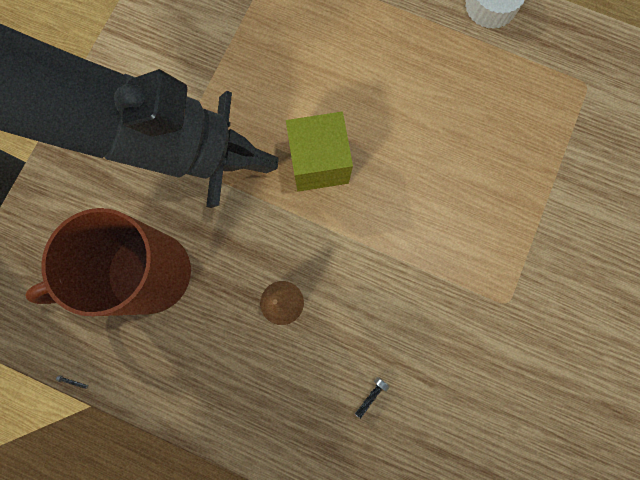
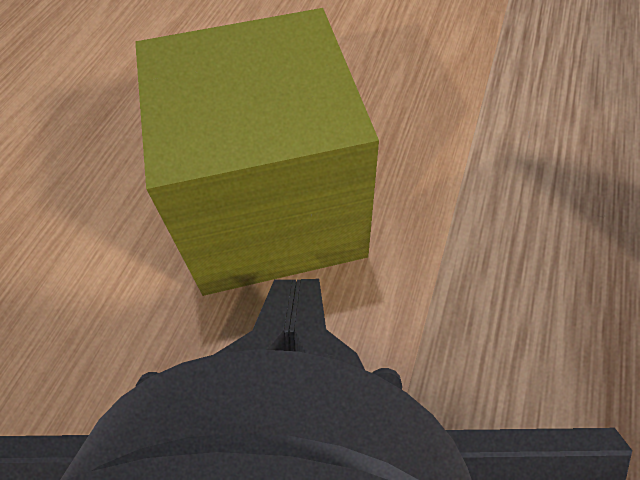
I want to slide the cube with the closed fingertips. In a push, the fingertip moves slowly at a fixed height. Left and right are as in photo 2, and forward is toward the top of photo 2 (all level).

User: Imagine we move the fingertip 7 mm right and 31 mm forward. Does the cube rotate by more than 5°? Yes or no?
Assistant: Yes

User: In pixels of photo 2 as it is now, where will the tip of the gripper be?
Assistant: [322, 221]

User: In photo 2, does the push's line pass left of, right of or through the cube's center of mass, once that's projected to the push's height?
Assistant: Right of it
